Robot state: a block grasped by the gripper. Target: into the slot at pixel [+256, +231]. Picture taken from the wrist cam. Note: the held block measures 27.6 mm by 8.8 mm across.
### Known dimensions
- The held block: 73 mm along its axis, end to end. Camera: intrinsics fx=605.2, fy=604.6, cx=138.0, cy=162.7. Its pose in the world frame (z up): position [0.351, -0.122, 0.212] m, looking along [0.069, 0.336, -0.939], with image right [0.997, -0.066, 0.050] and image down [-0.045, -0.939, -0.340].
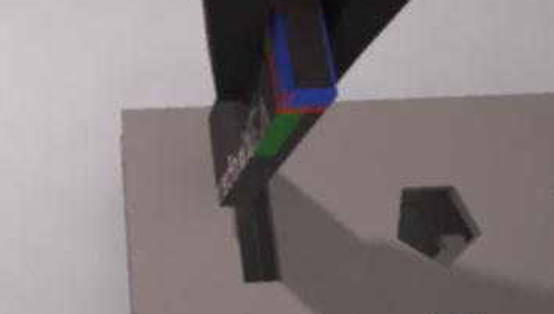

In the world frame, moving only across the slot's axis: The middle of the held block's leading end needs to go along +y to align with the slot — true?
No
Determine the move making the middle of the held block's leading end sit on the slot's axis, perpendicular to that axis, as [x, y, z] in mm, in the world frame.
[8.7, -18.8, 0.0]
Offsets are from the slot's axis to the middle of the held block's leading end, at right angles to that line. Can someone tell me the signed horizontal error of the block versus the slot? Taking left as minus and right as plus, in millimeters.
-9.9 mm
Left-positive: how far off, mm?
9.9 mm
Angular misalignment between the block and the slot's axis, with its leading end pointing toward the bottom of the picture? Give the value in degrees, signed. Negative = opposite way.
0
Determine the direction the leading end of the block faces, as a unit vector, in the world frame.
[0.00, 0.01, -1.00]
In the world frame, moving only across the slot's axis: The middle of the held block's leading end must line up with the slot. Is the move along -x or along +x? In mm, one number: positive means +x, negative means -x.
8.7
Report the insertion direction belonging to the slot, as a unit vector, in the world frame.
[0.00, 0.00, -1.00]
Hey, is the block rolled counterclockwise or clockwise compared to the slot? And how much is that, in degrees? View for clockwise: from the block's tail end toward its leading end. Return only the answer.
0°
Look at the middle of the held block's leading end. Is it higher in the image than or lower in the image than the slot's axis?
Higher
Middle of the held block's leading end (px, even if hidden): x=227, y=161
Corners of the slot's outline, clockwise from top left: x=231, y=185, x=268, y=183, x=282, y=281, x=244, y=283
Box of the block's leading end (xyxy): [211, 120, 244, 204]
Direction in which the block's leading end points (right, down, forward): [-0.05, 0.33, 0.94]
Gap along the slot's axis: 11.2 mm
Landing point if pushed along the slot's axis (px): x=220, y=174
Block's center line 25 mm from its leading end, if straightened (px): x=246, y=127
